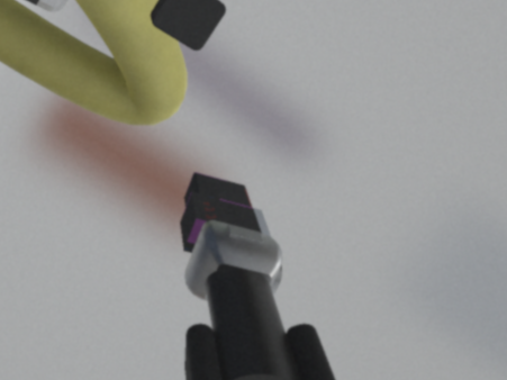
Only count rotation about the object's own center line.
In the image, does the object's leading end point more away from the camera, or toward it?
away
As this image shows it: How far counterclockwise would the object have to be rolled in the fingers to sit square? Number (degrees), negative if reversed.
+17
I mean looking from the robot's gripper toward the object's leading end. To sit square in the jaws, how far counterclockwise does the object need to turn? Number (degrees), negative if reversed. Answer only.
+17
